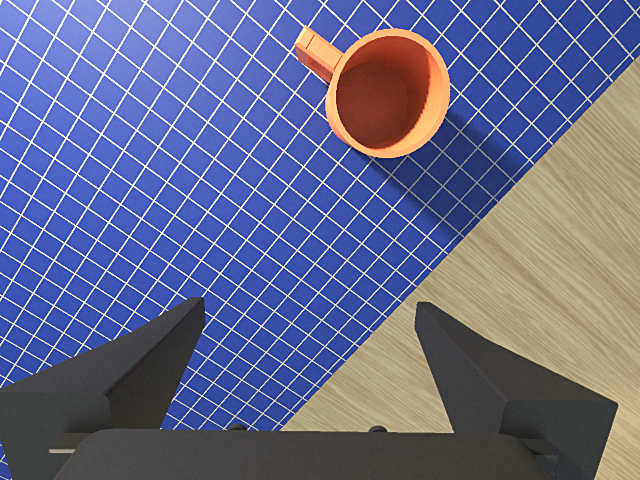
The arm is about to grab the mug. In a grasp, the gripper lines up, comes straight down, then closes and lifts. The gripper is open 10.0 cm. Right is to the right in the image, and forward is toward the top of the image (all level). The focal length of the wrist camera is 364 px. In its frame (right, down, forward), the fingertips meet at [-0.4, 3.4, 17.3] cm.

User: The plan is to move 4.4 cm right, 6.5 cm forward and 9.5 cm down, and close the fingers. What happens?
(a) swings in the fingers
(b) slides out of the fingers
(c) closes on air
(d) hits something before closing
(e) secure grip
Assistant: b

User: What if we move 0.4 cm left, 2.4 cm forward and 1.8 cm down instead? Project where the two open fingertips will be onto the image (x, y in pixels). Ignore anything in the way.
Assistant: [203, 249] and [402, 254]

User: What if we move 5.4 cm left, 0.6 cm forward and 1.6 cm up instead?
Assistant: [63, 317] and [300, 321]

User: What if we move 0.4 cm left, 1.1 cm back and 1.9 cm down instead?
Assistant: [209, 312] and [397, 315]

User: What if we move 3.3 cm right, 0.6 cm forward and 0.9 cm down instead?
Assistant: [275, 290] and [476, 294]
